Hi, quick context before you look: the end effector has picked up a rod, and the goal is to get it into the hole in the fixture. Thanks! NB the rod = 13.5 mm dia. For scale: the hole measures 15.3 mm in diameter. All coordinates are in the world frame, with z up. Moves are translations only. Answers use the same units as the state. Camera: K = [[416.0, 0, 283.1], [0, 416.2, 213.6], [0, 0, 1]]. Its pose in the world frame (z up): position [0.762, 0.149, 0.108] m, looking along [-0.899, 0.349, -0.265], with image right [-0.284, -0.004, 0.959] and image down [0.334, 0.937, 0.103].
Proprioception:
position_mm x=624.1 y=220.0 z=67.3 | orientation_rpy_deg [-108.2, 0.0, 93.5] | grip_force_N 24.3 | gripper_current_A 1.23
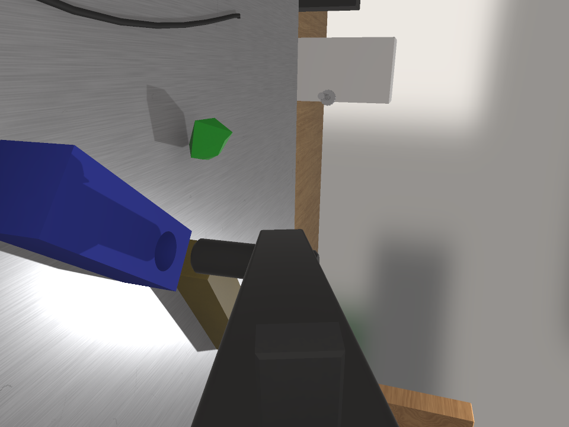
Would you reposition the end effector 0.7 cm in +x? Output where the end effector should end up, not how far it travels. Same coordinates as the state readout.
x=631.1 y=220.0 z=67.3
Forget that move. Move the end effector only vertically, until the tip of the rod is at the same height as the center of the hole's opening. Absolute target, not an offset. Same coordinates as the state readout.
x=624.1 y=220.0 z=57.0
